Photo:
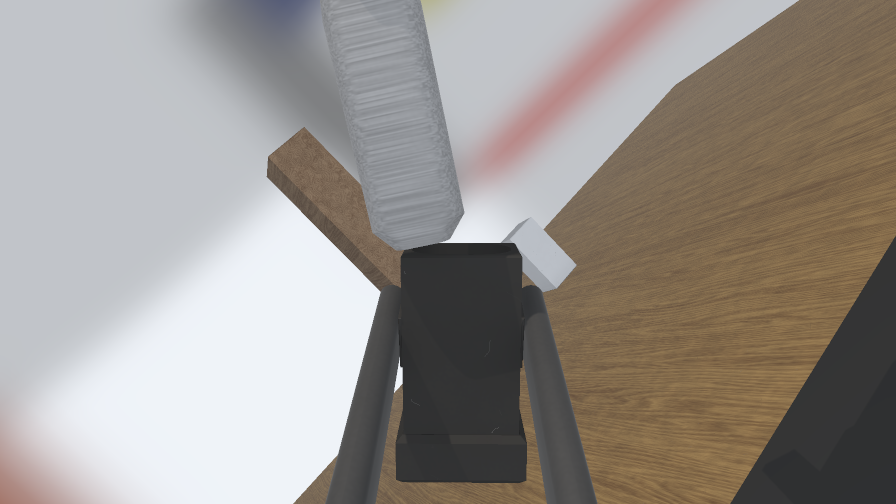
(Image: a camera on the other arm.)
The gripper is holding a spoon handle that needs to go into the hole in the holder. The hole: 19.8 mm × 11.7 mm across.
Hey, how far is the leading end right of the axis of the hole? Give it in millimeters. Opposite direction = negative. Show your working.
Leading end at [423, 243], hole at [461, 248]
Gap along the axis ≈ 2.8 mm
Pushed straight in, it lands at [423, 259]
Its miss has a component of 38.1 px left
Scale that way ≈ 5.27 px/mm
Offset = 38.1 / 5.27 = 7.2 mm
Final answer: -7.2

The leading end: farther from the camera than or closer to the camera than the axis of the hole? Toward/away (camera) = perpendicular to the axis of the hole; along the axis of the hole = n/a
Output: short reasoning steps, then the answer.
Leading end at [423, 243], hole at [461, 248]
Gap along the axis ≈ 2.8 mm
Pushed straight in, it lands at [423, 259]
Its miss has a component of 10.2 px closer to the camera
Scale that way ≈ 0.98 px/mm
Offset = 10.2 / 0.98 = 10.4 mm
Final answer: closer

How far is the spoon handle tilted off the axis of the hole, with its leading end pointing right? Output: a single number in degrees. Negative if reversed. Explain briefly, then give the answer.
Leading end at [423, 243]
30 mm back along its center line: [385, 74]
If it were straight, that would be at [421, 70]
The difference has a component of 35.6 px left
At about 5.85 px/mm, that's 35.6 / 5.85 = 6.1 mm
Its tail end leans asin(6.1 / 30) = 12° that way, so its leading end points right
Final answer: 12

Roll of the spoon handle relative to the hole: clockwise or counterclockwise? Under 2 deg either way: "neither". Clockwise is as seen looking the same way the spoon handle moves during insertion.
neither
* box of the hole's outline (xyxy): [411, 243, 511, 254]
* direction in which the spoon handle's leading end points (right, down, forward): [0.21, 0.96, 0.19]
